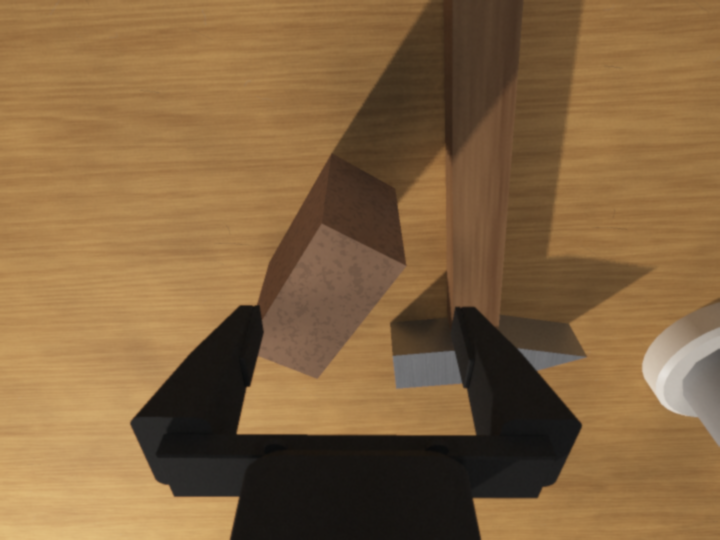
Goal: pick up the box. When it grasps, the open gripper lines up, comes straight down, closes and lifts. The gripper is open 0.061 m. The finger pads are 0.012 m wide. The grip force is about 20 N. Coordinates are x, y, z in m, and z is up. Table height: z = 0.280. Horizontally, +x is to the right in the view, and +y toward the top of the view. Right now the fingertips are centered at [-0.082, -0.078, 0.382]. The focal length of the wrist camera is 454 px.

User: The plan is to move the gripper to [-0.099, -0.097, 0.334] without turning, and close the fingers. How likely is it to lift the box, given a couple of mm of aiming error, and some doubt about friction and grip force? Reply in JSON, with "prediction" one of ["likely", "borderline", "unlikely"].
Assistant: {"prediction": "borderline"}

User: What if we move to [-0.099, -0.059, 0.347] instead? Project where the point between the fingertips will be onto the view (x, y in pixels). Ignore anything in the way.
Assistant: [310, 214]

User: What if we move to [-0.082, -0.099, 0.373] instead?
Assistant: [357, 346]
